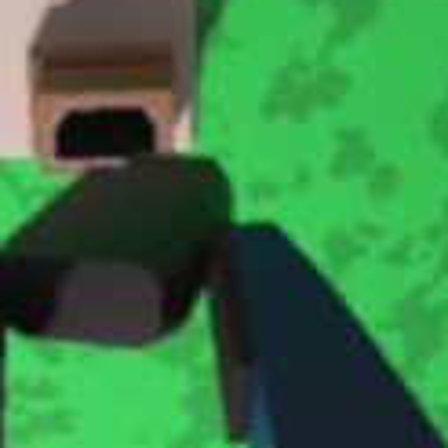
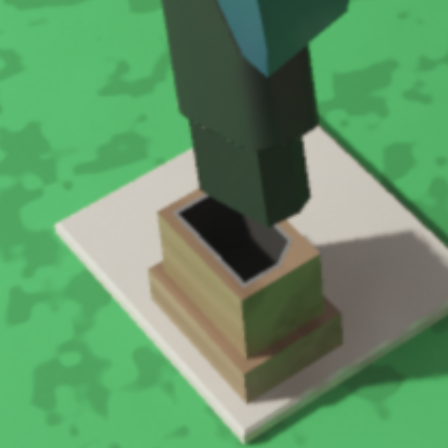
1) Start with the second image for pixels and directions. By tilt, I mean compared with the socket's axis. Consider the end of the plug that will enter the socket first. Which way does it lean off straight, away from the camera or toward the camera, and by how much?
Toward the camera, 20.5°
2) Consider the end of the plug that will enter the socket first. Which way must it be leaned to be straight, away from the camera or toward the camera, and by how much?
Away from the camera, 20.5°
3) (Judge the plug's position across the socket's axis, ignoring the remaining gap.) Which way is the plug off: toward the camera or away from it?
Toward the camera, 9.9 mm.
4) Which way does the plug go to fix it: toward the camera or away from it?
Away from the camera, 9.9 mm.
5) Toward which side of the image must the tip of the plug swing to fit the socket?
Left
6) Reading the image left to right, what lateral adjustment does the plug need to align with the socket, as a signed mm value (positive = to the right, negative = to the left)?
-4.0 mm
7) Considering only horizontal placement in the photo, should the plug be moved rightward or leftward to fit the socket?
It should be moved leftward.
